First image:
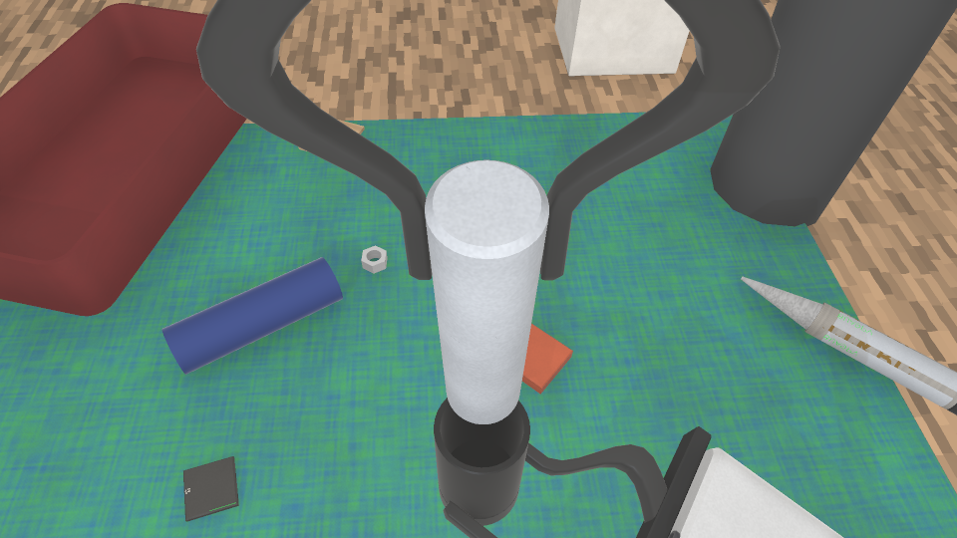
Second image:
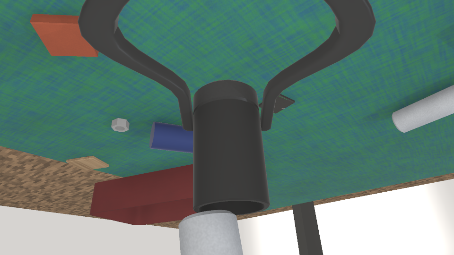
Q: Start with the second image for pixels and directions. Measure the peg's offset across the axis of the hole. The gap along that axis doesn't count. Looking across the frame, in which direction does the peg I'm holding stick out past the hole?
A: To the left.
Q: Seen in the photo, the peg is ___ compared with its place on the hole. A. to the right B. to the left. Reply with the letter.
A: B
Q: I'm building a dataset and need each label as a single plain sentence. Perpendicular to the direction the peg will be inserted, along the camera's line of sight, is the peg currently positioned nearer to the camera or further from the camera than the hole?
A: It is positioned further from the camera.
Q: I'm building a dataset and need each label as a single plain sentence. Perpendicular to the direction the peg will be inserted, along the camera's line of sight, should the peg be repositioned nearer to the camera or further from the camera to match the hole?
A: It should be repositioned nearer to the camera.
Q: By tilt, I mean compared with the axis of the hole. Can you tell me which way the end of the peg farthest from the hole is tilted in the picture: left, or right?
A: Right
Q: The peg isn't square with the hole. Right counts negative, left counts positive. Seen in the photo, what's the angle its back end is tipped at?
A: -6°
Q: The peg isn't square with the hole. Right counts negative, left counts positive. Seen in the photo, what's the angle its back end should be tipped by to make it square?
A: 6°
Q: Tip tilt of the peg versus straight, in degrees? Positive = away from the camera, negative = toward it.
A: +3°
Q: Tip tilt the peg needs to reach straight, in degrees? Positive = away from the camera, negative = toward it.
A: -3°
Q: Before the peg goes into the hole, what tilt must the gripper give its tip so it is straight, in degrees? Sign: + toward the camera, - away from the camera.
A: +3°
